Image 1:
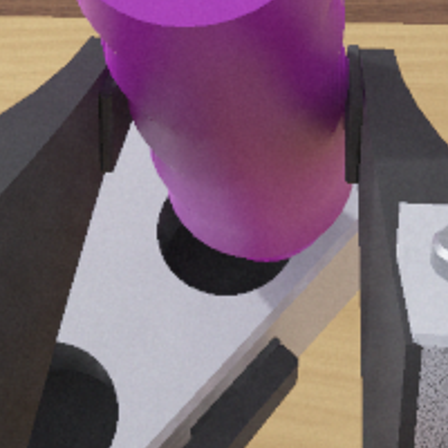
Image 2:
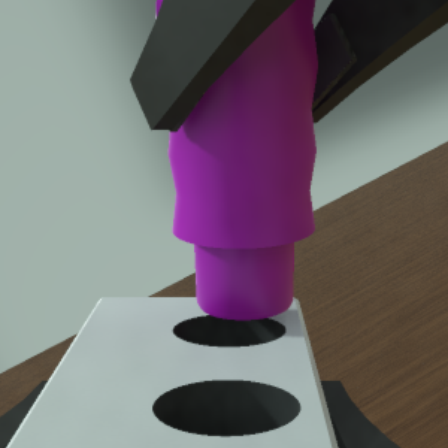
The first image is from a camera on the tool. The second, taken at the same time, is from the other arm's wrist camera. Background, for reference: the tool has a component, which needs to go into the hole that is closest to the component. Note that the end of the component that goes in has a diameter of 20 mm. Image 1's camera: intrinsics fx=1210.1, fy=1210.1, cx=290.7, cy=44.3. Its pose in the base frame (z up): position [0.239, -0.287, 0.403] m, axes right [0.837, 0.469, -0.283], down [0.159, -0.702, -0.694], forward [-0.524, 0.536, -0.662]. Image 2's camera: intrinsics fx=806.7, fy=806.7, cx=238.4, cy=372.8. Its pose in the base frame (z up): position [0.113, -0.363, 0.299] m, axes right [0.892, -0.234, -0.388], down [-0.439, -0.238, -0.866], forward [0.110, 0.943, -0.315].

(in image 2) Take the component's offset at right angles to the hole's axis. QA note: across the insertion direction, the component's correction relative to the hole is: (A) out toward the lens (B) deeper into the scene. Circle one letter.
A
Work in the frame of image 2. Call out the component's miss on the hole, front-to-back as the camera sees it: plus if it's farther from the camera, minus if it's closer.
+7 mm
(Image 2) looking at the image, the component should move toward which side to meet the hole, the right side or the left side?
the left side
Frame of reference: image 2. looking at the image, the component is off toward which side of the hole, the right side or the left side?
the right side
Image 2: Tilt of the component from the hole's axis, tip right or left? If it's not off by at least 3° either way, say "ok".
ok
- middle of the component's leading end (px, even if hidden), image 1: (269, 202)
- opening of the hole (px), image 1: (227, 227)
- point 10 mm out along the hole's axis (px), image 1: (224, 203)
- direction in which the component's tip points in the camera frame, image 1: [0.07, 0.46, 0.88]
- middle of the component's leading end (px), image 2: (245, 303)
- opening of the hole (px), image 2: (229, 329)
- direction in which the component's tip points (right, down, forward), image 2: [0.02, 0.90, 0.43]
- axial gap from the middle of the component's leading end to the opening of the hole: 4 mm
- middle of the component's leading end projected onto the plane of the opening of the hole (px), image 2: (245, 320)
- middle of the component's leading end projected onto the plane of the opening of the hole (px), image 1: (269, 211)
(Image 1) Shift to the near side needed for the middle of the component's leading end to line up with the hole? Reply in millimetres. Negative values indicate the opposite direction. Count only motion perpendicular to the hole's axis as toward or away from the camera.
2
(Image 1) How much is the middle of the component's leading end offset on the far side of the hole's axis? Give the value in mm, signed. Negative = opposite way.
2
